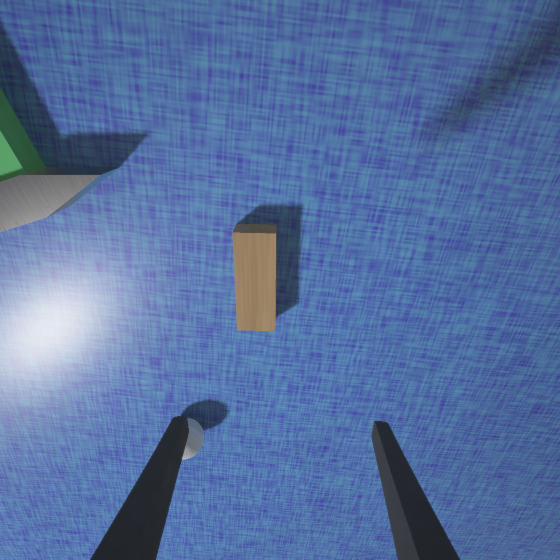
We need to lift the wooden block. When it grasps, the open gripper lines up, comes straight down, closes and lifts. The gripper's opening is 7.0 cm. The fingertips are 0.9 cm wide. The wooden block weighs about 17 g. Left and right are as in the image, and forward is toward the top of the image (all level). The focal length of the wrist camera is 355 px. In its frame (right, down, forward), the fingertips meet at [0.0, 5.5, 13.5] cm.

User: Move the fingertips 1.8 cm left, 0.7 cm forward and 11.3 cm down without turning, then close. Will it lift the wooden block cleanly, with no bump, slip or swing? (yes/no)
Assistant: yes

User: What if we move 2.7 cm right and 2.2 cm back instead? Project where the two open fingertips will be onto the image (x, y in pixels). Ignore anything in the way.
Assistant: [260, 462] and [433, 467]

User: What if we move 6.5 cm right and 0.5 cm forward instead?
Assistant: [362, 415] and [552, 420]
